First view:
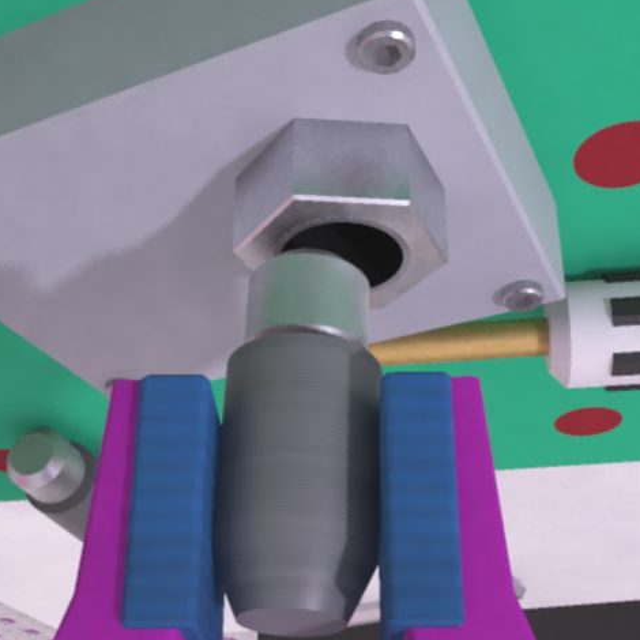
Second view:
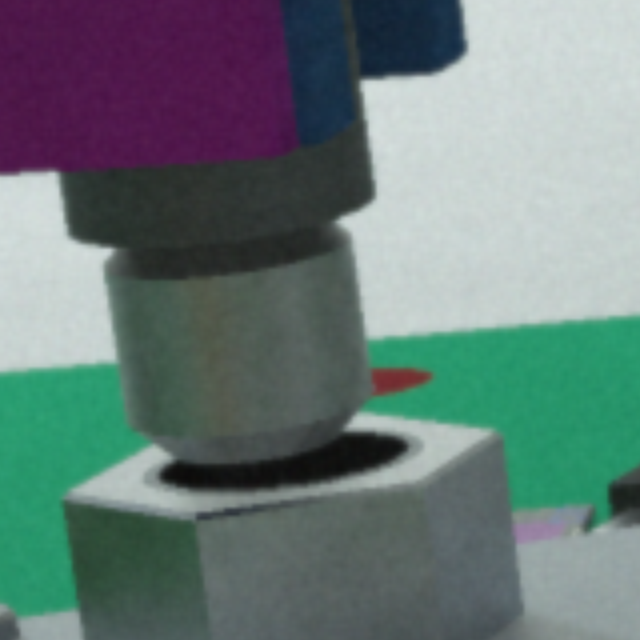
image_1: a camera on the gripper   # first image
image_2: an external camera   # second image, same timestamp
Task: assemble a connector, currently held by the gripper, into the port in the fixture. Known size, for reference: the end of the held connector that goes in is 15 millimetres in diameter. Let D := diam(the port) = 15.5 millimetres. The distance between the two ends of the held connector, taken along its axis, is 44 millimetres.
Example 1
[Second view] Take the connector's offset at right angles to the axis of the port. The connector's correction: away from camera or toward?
Away from the camera.
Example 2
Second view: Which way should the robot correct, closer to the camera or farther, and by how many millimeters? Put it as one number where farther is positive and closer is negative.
+4 mm
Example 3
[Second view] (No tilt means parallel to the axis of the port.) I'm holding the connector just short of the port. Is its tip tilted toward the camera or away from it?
Away from the camera.
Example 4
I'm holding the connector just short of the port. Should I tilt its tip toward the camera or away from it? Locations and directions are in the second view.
Toward the camera.
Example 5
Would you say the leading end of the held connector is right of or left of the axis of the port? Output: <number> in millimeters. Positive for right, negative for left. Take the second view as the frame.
-2
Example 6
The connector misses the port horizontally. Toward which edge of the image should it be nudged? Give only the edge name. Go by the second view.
right
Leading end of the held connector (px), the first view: (309, 272)
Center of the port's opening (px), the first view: (341, 259)
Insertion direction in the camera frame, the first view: [0.00, -0.91, 0.42]
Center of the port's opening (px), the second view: (283, 461)
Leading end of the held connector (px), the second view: (255, 440)
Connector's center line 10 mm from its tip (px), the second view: (231, 279)
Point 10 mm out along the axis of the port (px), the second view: (261, 300)
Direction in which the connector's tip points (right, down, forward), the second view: [0.10, 0.94, 0.33]
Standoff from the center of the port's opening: 2 mm
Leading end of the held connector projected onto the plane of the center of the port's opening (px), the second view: (260, 476)
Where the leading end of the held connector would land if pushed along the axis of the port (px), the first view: (309, 258)
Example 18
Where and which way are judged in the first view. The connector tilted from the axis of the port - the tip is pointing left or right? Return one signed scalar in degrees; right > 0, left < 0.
2.2
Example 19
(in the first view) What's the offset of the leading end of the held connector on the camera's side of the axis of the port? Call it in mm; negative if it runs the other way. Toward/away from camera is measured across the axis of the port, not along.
0
